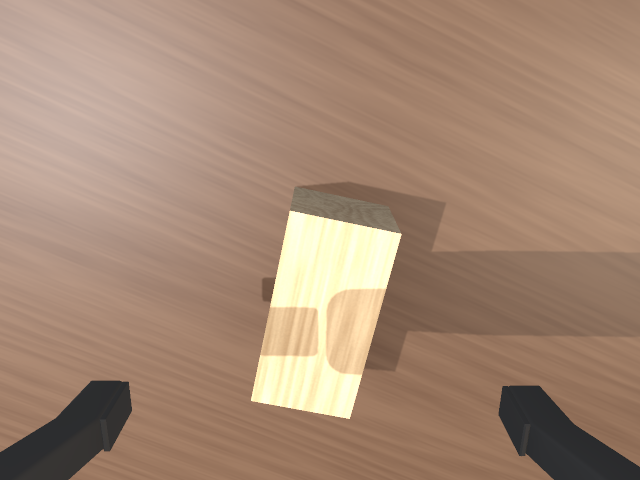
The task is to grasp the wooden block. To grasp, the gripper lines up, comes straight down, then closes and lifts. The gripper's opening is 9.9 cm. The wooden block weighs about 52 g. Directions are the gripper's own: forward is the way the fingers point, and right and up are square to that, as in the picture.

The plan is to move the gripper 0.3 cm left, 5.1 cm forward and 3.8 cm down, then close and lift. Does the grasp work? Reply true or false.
false

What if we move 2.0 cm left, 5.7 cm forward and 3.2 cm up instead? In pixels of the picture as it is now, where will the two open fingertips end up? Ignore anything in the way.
(120, 219) and (401, 222)

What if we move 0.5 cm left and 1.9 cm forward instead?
(136, 356) and (463, 360)
